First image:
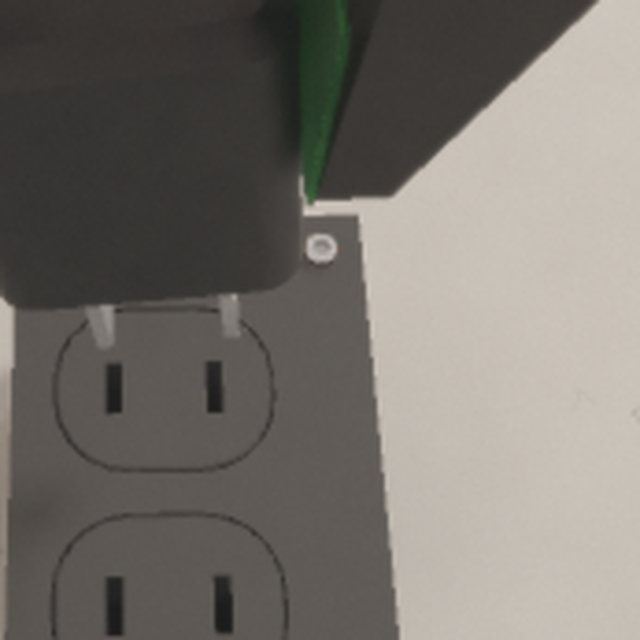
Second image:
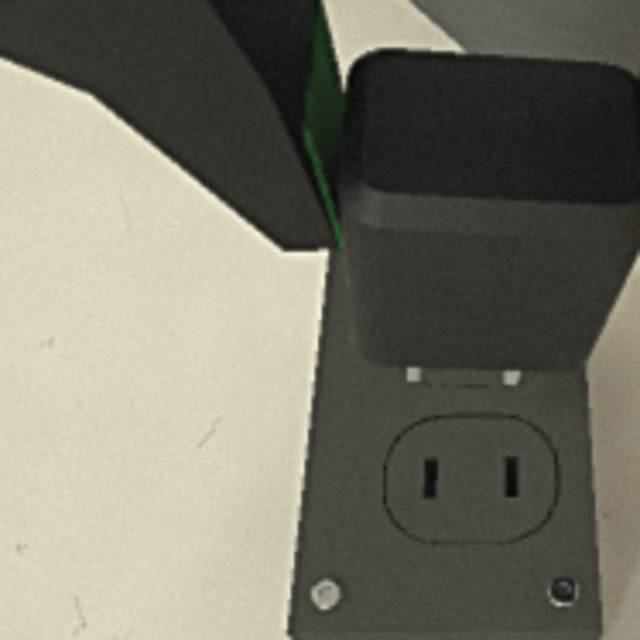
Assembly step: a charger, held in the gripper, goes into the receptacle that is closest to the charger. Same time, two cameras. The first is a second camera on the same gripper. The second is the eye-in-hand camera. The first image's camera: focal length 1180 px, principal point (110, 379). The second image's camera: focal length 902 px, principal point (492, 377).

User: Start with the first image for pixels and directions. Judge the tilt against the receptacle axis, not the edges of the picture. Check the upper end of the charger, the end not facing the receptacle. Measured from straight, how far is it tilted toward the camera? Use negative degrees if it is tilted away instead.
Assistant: -5°
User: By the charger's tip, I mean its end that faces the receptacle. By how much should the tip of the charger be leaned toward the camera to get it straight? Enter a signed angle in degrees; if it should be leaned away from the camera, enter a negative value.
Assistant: -5°
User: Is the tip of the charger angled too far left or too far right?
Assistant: Too far right
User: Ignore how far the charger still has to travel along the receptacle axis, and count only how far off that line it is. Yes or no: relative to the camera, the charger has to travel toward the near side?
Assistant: No
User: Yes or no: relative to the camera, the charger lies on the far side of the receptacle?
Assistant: No
